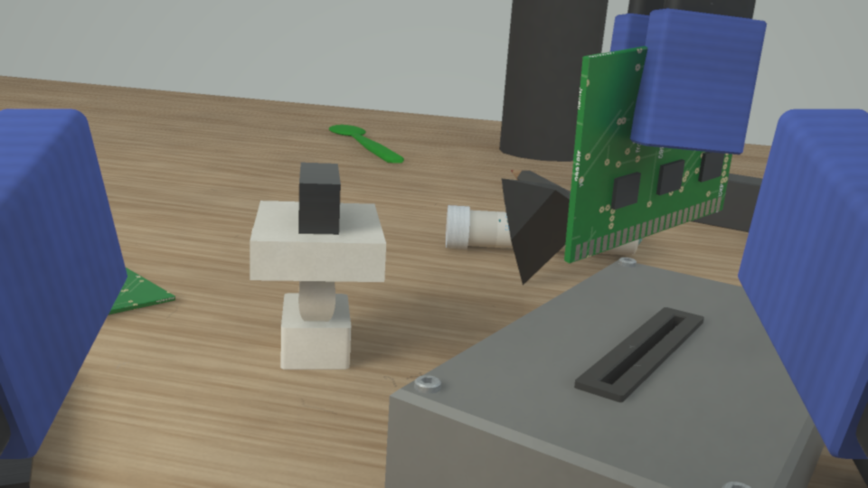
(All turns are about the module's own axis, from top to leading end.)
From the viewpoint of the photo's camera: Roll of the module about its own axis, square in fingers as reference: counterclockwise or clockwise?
counterclockwise
